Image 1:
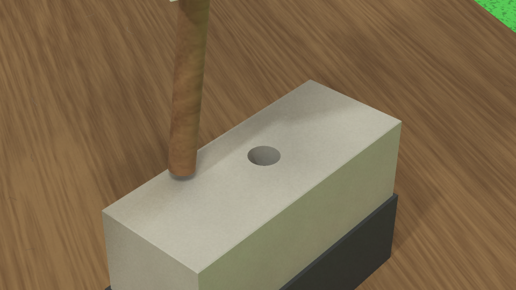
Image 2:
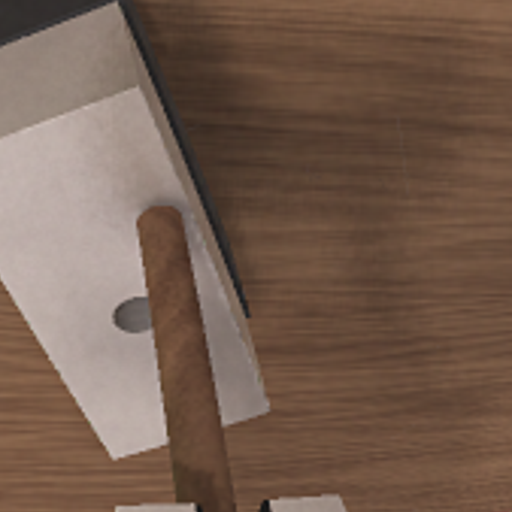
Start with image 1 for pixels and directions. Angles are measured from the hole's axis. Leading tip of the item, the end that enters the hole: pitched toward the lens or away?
Toward the lens

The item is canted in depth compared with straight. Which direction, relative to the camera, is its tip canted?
Toward the camera

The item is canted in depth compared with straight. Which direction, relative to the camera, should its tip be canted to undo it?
Away from the camera

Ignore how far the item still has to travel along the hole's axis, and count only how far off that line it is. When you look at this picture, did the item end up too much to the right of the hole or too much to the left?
left

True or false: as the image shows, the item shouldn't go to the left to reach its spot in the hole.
True

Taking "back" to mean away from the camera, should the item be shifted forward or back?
back

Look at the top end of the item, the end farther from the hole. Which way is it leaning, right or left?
Right
